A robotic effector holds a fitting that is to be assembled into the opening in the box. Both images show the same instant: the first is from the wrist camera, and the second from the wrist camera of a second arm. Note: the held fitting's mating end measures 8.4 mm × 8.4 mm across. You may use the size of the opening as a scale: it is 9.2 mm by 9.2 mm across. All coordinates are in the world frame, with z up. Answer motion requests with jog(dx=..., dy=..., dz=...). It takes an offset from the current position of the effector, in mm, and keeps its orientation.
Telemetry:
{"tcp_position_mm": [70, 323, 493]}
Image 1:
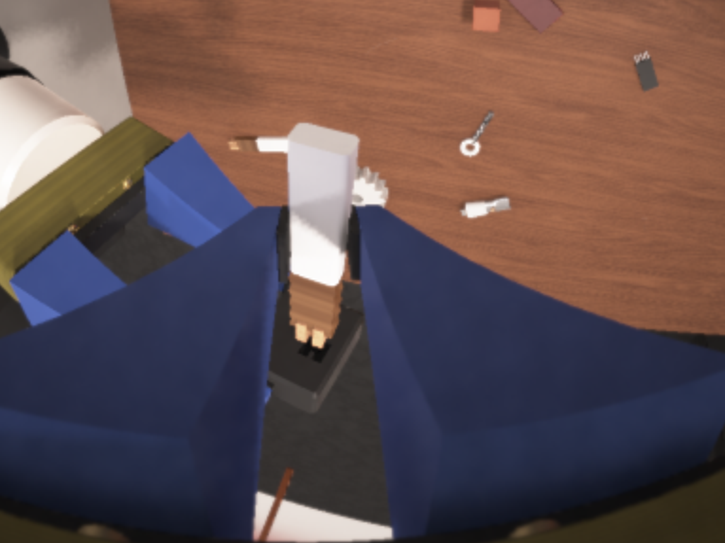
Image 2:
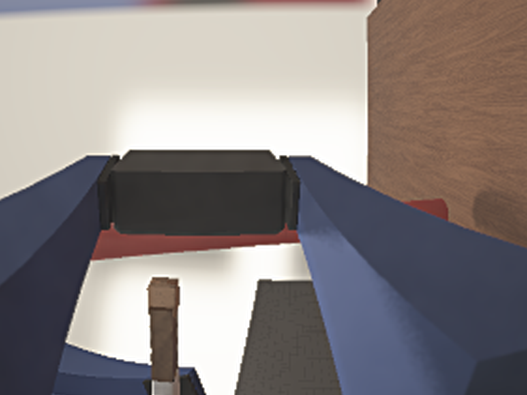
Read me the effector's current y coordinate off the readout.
323
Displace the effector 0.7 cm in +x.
jog(dx=7, dy=0, dz=0)
